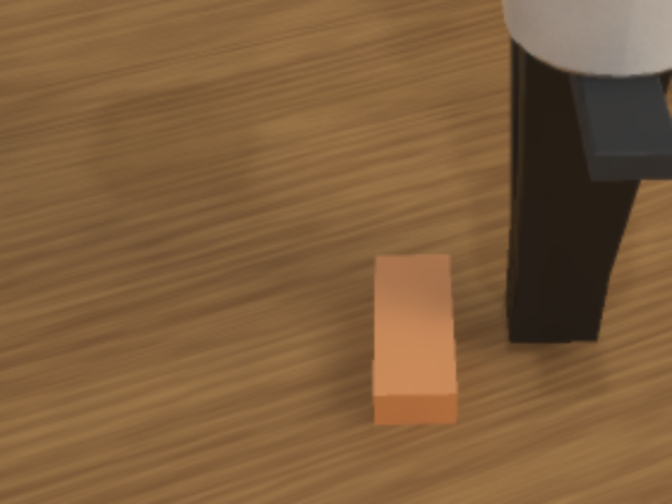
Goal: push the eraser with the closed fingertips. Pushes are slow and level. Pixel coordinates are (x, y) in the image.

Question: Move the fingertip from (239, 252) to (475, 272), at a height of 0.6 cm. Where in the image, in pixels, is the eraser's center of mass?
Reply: (413, 335)

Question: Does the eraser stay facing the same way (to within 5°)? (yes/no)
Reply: no
